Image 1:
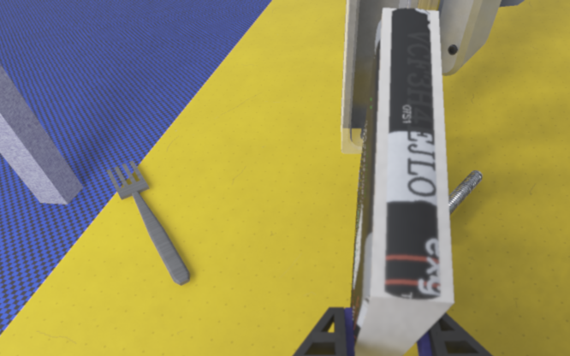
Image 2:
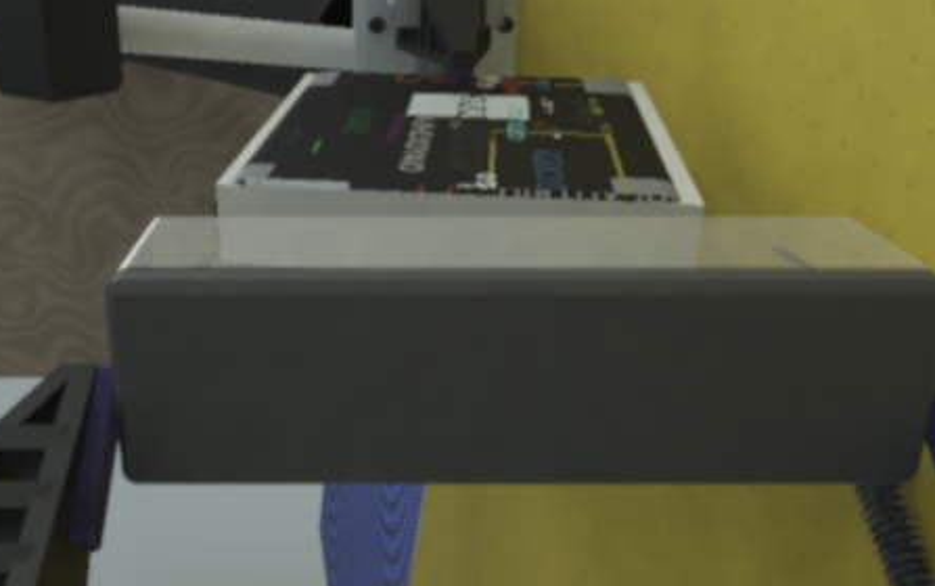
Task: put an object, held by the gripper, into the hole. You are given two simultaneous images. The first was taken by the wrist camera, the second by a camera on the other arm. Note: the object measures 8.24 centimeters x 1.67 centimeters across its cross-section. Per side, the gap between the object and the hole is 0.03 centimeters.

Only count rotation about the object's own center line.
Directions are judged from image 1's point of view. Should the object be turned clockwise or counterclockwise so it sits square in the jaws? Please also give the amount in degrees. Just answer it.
0 degrees

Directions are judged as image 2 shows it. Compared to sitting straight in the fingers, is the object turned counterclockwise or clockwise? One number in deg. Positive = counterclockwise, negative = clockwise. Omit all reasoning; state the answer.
0

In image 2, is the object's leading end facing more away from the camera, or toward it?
toward
